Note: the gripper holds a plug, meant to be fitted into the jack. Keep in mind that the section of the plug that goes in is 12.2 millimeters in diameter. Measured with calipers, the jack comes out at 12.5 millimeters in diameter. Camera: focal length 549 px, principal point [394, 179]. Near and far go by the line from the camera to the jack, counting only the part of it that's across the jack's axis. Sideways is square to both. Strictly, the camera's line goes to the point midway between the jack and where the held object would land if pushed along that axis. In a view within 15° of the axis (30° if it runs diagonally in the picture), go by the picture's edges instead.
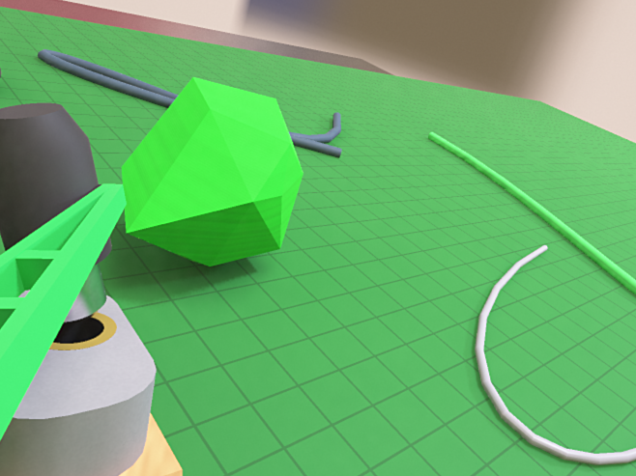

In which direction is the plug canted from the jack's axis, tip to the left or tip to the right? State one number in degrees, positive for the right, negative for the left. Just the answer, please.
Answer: 15
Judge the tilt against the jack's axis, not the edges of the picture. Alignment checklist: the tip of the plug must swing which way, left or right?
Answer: left
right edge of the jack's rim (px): [104, 327]
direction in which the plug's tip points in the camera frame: [0.00, 0.93, 0.37]
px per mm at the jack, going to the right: 5.3
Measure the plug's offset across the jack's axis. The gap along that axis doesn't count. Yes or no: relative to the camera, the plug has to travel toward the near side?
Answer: Yes
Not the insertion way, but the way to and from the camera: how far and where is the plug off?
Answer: 1 mm too far from the camera
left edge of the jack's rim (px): [37, 330]
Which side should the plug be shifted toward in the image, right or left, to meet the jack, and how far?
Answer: Left, 1 mm
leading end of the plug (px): [77, 312]
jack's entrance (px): [71, 328]
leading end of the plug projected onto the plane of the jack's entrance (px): [75, 325]
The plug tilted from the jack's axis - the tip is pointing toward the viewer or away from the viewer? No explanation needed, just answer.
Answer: away
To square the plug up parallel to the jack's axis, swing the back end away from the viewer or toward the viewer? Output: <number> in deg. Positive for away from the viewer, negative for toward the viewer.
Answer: 4
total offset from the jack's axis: 2 mm
